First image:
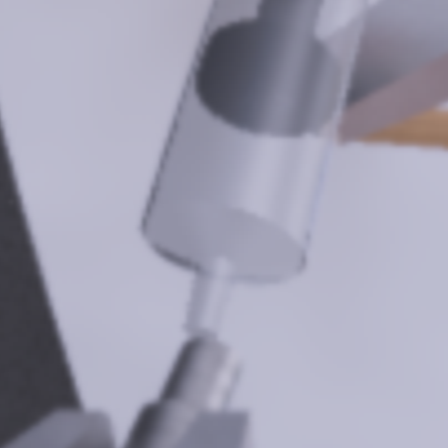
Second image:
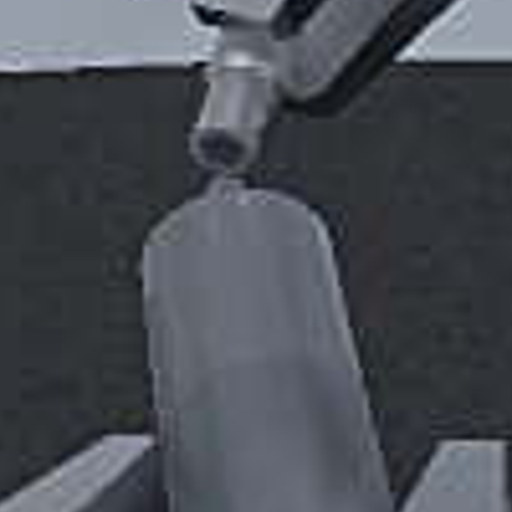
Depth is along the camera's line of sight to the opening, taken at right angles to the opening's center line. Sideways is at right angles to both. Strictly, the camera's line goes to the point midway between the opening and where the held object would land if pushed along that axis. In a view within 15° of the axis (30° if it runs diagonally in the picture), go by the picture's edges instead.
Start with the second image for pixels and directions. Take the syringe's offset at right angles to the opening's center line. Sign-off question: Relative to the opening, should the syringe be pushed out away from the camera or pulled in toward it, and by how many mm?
In toward the camera, 2 mm

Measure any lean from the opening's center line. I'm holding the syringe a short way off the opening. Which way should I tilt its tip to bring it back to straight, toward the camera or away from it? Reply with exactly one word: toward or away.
toward

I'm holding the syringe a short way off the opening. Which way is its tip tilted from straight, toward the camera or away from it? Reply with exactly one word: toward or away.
away

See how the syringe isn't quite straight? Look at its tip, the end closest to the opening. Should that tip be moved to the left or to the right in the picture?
Right

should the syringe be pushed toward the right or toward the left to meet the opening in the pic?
toward the left

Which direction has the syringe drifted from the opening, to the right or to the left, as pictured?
It has drifted to the right.
